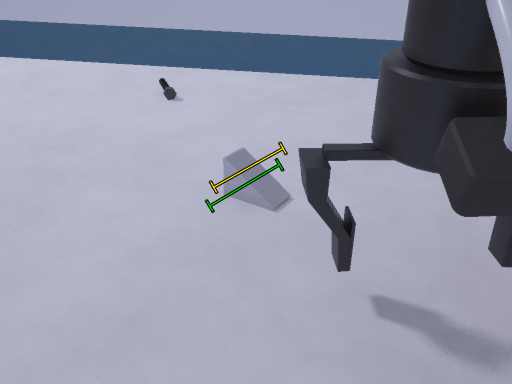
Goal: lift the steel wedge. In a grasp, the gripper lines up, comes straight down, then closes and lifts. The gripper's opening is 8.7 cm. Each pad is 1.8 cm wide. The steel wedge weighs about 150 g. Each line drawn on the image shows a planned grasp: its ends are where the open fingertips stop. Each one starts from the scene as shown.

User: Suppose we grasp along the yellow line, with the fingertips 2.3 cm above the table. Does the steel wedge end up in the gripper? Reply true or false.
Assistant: true

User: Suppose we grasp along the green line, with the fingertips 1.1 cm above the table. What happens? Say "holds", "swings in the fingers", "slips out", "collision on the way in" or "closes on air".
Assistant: holds

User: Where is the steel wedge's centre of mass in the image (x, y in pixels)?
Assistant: [250, 181]
